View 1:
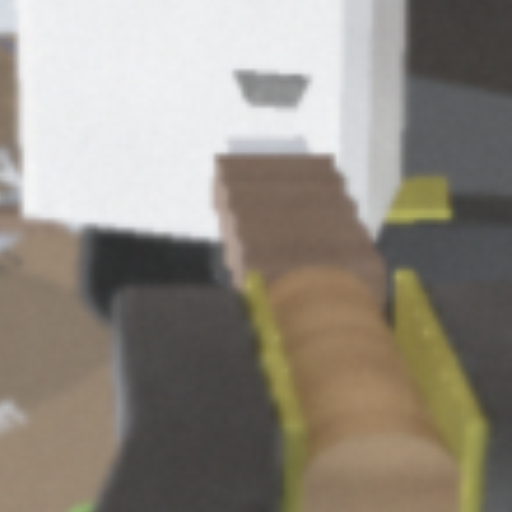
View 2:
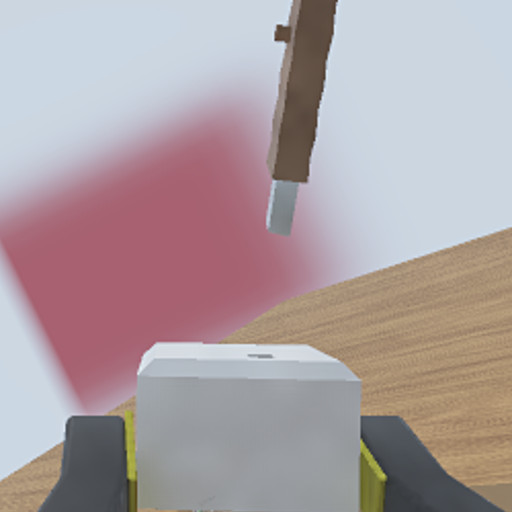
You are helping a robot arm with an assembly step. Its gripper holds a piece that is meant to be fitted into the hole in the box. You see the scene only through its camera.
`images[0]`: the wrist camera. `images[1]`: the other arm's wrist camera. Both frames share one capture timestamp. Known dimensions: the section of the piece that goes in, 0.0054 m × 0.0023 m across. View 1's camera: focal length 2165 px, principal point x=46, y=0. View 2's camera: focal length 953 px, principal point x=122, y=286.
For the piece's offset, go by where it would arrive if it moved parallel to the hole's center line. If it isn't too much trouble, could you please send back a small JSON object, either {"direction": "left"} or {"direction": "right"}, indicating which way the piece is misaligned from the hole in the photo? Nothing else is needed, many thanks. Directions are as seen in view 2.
{"direction": "right"}
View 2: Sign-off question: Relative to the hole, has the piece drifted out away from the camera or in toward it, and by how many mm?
In toward the camera, 2.8 mm
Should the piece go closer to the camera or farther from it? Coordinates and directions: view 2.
Farther
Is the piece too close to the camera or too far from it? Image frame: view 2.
Too close
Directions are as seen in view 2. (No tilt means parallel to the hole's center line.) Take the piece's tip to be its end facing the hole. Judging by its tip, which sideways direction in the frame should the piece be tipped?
Right
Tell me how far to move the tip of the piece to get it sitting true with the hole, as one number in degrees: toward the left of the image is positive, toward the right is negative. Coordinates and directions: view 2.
-8°
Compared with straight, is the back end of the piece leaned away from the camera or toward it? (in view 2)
Toward the camera
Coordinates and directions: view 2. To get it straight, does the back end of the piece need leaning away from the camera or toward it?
Away from the camera
